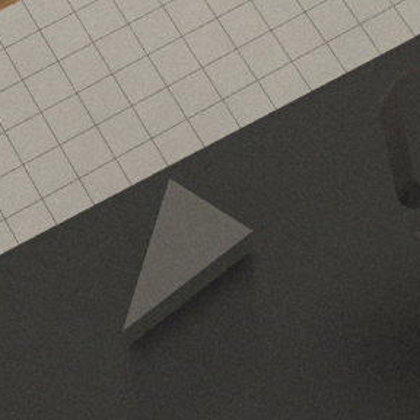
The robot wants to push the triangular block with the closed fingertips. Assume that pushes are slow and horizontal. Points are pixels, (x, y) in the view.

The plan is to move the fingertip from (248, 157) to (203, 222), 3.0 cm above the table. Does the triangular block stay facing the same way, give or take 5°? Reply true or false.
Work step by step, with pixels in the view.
In the view, it goes mostly down.
The center of mass is at (183, 255). Projected to the push's height, it's at (182, 249).
The push's line passes through the center of mass.
Pushing down, through the center of mass, slides it with almost no turn.
Answer: true
